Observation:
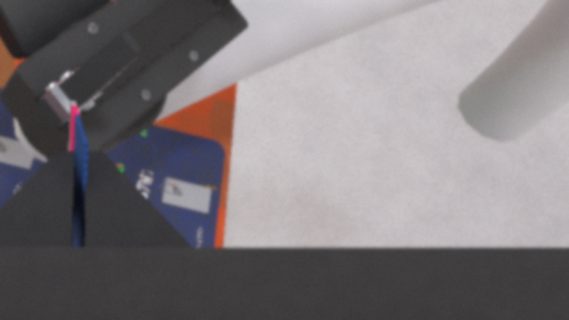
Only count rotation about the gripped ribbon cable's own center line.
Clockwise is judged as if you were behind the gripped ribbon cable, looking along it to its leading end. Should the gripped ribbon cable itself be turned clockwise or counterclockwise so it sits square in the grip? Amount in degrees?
Counterclockwise, 1.6 deg
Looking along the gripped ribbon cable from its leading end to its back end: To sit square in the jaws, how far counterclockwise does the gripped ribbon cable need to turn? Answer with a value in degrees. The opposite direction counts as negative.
-1.6
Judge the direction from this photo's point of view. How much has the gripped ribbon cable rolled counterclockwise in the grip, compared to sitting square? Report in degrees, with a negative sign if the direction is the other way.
-1.6
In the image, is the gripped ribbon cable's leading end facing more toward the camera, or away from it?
Away
